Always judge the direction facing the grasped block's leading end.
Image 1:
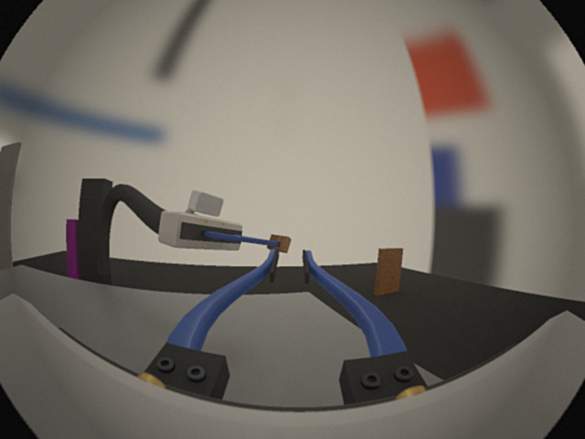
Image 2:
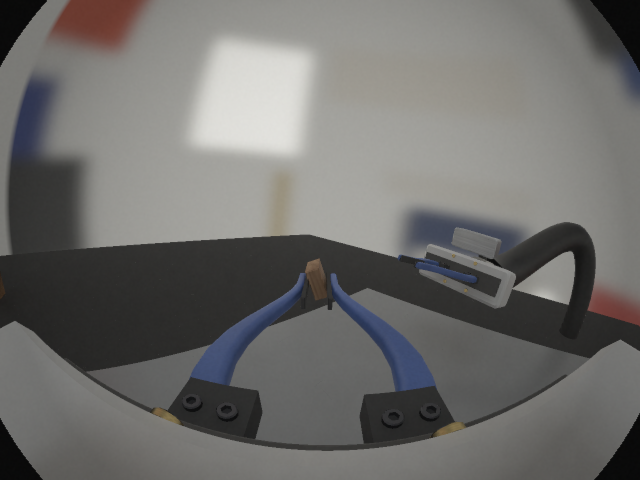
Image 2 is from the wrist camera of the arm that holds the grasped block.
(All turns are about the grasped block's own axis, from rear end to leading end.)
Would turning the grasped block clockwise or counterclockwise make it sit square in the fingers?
Counterclockwise

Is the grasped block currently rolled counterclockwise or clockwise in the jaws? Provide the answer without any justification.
Clockwise

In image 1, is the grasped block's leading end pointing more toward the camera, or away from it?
Toward
